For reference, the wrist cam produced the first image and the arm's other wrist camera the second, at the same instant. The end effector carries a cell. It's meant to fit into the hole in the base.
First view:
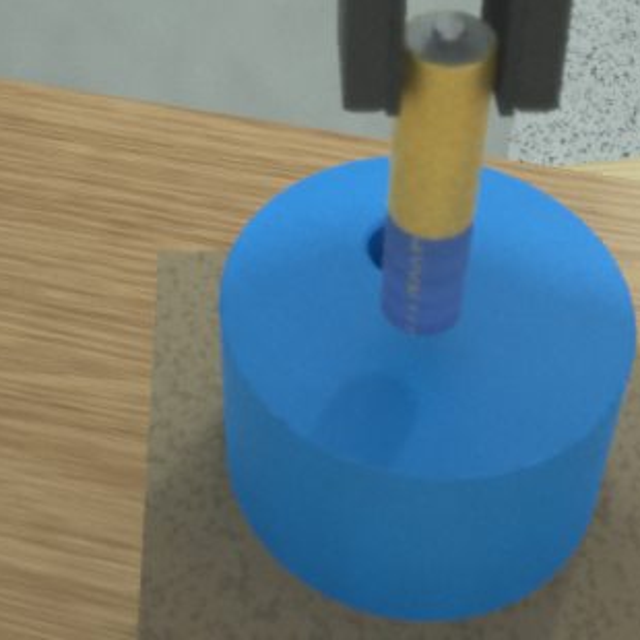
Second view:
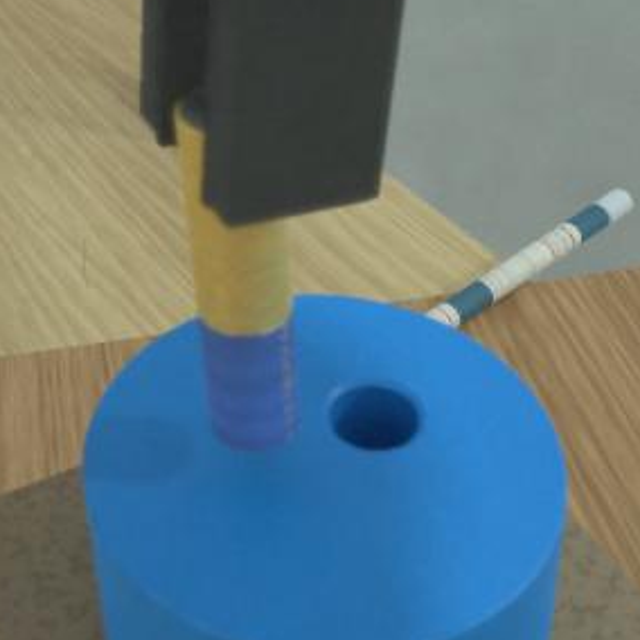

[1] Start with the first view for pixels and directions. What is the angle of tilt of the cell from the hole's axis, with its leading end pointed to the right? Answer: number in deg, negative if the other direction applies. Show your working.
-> Leading end at (420, 305)
30 mm back along its center line: (438, 133)
If it were straight, that would be at (438, 128)
The difference has a component of 0.9 px to the right
At about 8.85 px/mm, that's 0.9 / 8.85 = 0.1 mm
Its upper end leans asin(0.1 / 30) = 0° that way
So: 0

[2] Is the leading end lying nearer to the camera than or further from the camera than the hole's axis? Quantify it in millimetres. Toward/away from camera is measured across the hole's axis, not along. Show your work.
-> The first view: leading end at (420, 305), hole at (405, 245)
The second view: leading end at (254, 421), hole at (373, 413)
Let g be the gap along the axis, d the offset away from the first view's camera, and s the offset to the right in the first view
s ≈ 2.8 mm
In the first view it looks -7.3 mm out along the axis: 0.69 g + 0.72 d - 0.01 s = -7.3
In the second view it looks -13.5 mm across the axis (right is positive): 0.93 d + 0.36 s = -13.5
Solving: g = 5.7 mm, d = -15.6 mm
So: Nearer, 15.6 mm

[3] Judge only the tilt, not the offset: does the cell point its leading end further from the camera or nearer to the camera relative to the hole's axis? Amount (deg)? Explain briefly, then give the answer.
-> If it were straight, the cell would be seen about 41° from end-on
It's seen about 40° from end-on
Its upper end leans 41 - 40 = 1° nearer to the camera, so its leading end points further from the camera
So: Further, 1°
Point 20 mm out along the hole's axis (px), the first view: (414, 140)
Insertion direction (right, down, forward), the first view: [0.00, 0.81, 0.58]
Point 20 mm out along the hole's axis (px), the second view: (375, 286)
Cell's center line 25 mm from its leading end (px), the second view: (240, 254)
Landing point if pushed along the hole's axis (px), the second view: (256, 456)
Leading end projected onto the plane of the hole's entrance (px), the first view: (417, 334)

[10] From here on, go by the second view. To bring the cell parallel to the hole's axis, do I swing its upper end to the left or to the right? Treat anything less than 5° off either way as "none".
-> none

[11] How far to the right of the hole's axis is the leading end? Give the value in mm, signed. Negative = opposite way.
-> -14.0

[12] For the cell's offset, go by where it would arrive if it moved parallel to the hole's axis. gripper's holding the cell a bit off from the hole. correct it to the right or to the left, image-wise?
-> to the right
